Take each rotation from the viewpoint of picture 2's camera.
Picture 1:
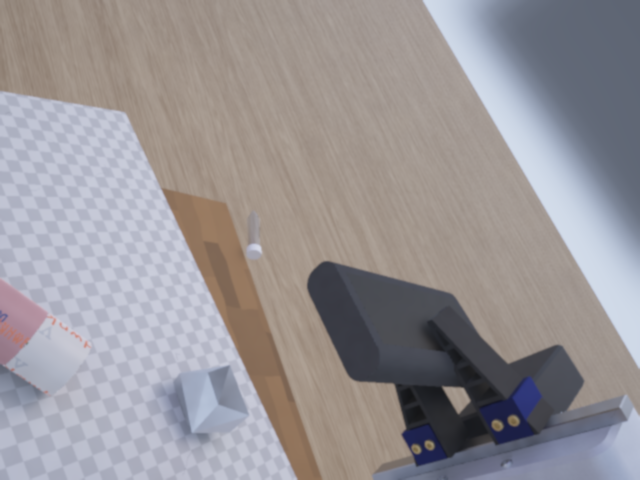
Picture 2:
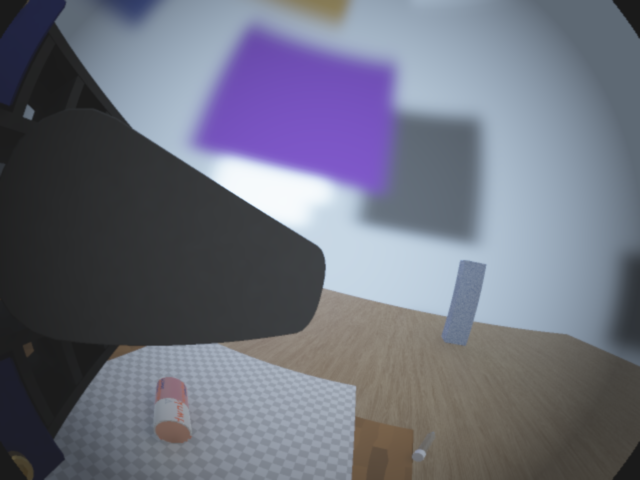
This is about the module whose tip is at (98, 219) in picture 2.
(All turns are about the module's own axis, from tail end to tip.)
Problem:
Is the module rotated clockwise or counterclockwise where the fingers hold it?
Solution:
Clockwise
